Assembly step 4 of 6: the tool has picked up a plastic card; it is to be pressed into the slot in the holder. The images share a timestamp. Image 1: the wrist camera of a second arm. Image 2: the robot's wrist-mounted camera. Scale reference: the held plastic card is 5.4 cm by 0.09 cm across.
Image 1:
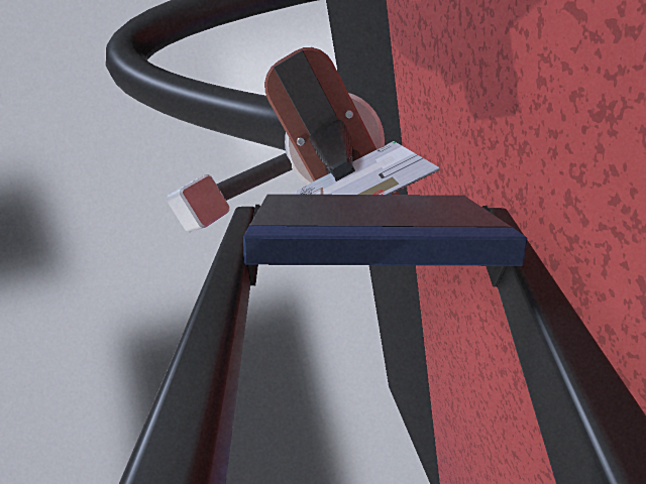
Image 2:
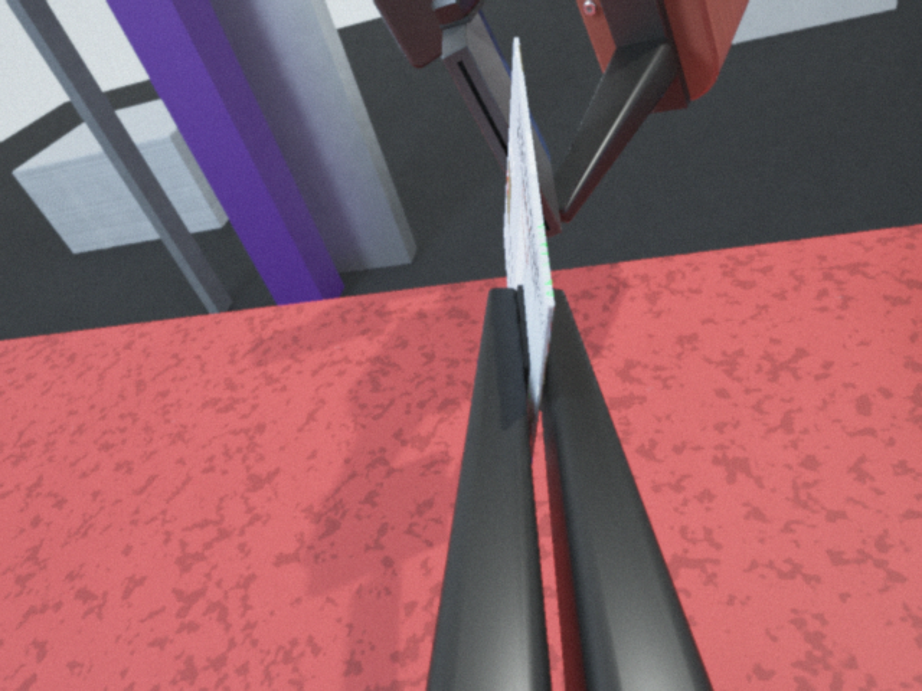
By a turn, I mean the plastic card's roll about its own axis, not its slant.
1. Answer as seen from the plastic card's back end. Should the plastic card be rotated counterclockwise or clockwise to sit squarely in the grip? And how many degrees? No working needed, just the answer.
clockwise, 2 degrees

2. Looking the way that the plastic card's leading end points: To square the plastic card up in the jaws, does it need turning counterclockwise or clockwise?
clockwise

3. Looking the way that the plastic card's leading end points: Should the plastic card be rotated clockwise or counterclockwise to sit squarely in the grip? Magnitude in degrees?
clockwise, 2 degrees

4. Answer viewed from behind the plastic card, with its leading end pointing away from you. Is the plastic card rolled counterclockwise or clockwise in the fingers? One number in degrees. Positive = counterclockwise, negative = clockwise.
2
